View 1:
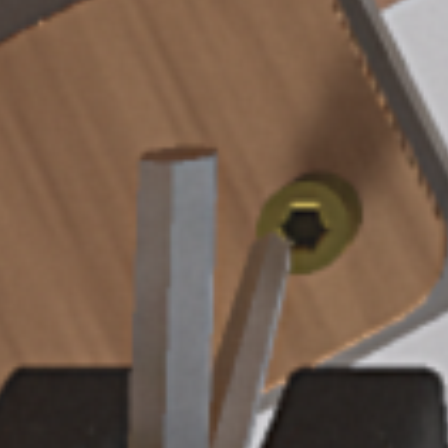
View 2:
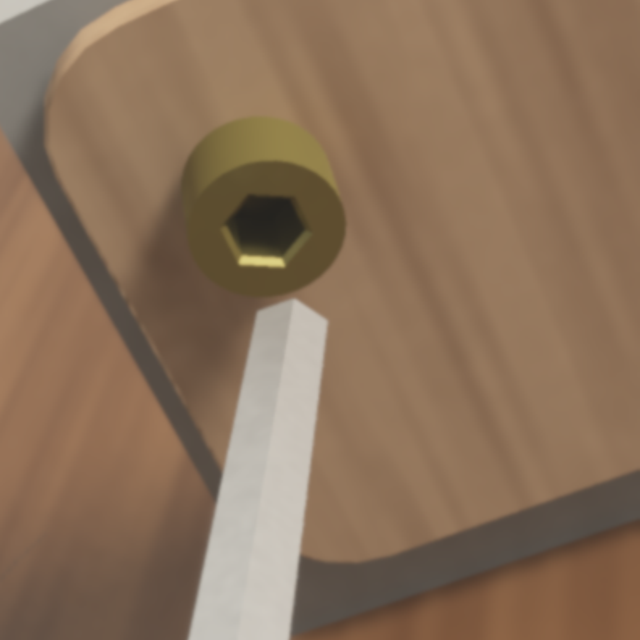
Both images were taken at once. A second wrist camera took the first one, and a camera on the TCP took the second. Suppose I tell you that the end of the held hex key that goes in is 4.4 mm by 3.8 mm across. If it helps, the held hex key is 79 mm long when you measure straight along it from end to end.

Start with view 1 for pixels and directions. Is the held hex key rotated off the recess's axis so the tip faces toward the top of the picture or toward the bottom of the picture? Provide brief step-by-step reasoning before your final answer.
Tip at (271, 253)
30 mm back along its center line: (243, 357)
If it were straight, that would be at (163, 340)
The difference has a component of 20.8 px toward the bottom of the picture
At about 12.72 px/mm, that's 20.8 / 12.72 = 1.6 mm
Its tail end leans asin(1.6 / 30) = 3° that way, so its tip points toward the top of the picture
Answer: up
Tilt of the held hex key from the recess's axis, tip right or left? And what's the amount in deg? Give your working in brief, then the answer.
Tip at (271, 253)
30 mm back along its center line: (243, 357)
If it were straight, that would be at (163, 340)
The difference has a component of 78.2 px right
At about 12.52 px/mm, that's 78.2 / 12.52 = 6.2 mm
Its tail end leans asin(6.2 / 30) = 12° that way, so its tip points left
Answer: 12° left
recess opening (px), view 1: (302, 228)
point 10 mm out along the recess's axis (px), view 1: (275, 250)
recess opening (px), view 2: (266, 230)
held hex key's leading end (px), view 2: (290, 330)
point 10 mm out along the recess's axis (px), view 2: (286, 318)
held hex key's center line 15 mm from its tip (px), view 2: (264, 488)
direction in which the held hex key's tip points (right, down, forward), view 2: [0.25, -0.40, 0.88]
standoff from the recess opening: 11.2 mm
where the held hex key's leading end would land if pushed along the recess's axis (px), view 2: (267, 230)
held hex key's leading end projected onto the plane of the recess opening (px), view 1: (301, 228)
